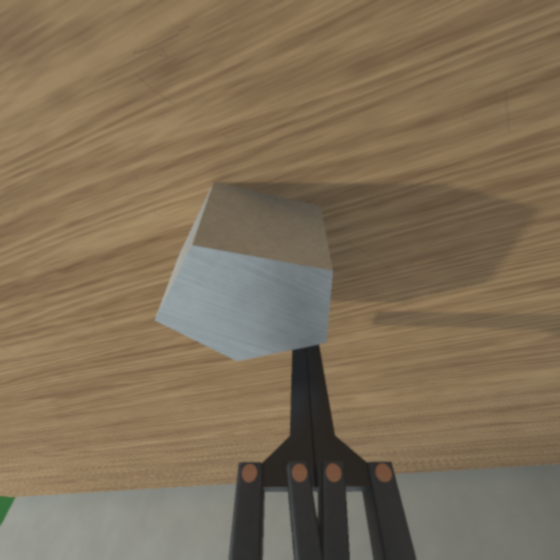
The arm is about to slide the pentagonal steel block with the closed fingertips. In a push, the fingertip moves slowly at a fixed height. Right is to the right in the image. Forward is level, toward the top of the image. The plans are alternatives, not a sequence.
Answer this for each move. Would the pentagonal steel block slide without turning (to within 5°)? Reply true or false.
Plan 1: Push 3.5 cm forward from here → false
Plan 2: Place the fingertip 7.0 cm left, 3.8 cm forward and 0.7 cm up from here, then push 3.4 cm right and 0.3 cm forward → true
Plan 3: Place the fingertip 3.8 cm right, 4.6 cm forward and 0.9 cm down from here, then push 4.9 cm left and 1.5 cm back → false
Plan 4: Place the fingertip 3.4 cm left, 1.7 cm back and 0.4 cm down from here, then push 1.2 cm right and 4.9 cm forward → true
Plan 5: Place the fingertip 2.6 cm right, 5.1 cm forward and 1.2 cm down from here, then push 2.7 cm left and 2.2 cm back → false
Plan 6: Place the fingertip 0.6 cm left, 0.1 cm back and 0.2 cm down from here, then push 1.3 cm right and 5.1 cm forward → false
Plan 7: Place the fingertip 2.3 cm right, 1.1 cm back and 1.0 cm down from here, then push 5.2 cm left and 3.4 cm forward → false
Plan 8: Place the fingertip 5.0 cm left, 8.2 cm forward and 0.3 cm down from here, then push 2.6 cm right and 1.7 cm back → false
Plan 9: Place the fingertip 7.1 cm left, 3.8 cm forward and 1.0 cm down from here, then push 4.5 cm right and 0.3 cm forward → true
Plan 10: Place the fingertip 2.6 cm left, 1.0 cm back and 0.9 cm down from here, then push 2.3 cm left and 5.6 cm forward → false
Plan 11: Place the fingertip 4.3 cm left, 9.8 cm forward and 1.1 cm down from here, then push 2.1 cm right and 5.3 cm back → true
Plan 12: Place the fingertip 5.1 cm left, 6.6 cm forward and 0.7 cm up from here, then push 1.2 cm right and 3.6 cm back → false
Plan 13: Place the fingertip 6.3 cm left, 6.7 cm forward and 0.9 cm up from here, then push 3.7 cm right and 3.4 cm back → false
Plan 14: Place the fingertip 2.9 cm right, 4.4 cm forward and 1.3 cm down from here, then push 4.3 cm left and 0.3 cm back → true
